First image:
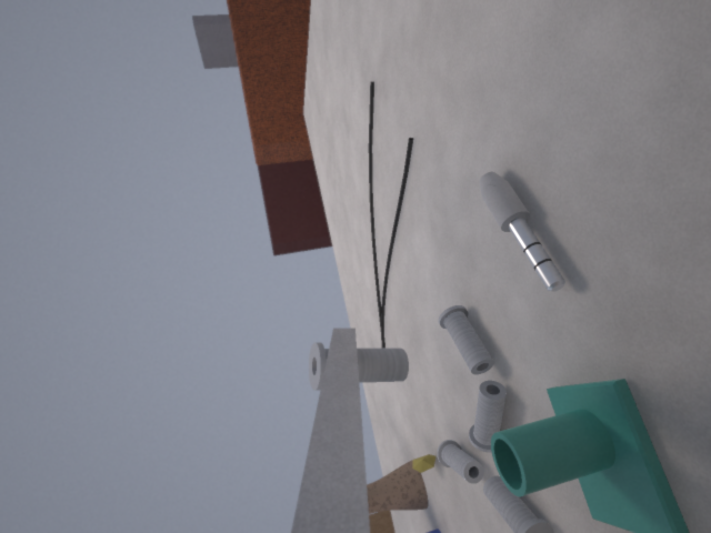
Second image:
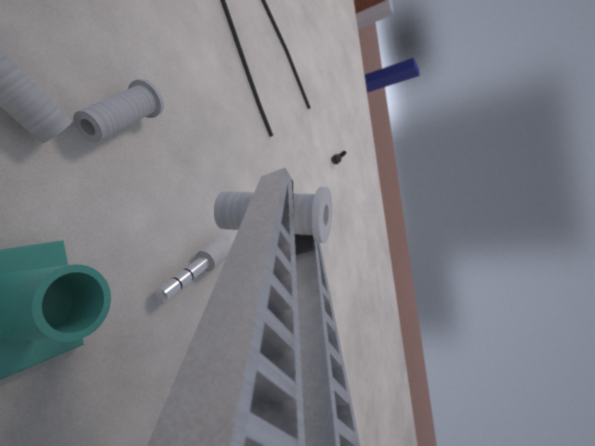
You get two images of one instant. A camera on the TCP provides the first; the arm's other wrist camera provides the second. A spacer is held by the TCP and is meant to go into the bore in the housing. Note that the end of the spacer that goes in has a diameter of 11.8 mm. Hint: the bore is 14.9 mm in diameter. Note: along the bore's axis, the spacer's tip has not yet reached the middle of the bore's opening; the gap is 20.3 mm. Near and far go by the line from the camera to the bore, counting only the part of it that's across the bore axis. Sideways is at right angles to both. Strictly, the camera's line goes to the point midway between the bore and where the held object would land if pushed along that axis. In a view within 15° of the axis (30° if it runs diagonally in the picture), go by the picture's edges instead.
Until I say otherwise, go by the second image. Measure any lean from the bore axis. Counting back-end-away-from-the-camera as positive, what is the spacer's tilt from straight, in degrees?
11 degrees
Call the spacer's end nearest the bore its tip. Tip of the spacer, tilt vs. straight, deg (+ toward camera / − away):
11°
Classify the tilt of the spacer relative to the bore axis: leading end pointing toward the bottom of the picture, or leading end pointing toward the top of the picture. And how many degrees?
Up, 11°
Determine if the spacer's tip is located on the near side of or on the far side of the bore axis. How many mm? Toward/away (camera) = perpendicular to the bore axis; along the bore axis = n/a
Far side, 36.0 mm
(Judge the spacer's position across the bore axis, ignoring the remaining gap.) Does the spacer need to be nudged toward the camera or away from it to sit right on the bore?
Toward it
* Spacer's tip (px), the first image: (401, 364)
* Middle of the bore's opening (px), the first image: (507, 463)
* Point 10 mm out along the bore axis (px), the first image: (478, 472)
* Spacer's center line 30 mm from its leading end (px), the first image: (322, 366)
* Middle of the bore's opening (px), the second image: (75, 302)
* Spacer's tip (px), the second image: (223, 210)
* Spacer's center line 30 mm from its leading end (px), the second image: (316, 214)
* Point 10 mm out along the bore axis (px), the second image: (99, 301)
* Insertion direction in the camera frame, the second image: [-0.87, 0.13, 0.48]
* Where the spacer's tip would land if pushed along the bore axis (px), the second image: (178, 218)
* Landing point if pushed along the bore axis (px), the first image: (452, 353)
